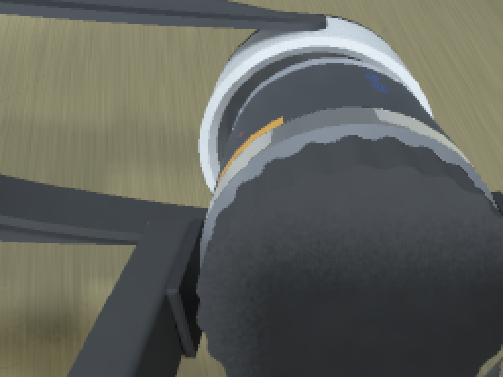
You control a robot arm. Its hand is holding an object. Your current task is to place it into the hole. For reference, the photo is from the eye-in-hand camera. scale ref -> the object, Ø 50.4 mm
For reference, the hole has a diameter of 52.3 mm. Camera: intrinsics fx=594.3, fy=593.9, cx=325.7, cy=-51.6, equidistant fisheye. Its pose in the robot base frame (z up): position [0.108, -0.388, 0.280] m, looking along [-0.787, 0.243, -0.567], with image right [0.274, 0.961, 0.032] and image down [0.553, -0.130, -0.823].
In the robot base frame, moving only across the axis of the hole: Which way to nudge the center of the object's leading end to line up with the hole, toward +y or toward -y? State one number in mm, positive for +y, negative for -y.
-3

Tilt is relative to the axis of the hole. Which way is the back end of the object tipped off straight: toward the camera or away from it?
The back end is tipped toward the camera.

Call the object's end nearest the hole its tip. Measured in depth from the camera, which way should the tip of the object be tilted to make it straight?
Toward the camera

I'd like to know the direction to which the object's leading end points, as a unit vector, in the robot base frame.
[-0.81, 0.18, -0.56]

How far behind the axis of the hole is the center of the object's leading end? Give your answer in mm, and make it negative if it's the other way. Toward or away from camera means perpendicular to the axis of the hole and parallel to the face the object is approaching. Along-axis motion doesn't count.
-1

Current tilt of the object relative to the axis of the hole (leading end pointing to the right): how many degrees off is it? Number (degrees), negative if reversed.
-1

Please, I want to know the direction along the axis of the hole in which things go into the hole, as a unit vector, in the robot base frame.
[-0.84, 0.20, -0.51]

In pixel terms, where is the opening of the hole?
(319, 152)

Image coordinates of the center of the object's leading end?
(330, 154)

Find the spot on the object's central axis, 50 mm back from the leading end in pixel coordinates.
(352, 253)

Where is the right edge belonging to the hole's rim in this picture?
(420, 137)

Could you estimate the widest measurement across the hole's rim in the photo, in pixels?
204 px

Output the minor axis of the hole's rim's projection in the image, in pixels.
183 px

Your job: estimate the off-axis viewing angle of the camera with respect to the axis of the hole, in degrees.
24°

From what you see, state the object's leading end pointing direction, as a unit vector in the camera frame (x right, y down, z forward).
[-0.06, -0.01, 1.00]

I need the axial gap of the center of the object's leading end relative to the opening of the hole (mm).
3 mm

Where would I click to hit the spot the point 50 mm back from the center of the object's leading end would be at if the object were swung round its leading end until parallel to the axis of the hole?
(349, 267)

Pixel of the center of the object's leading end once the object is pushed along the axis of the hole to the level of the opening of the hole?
(329, 148)
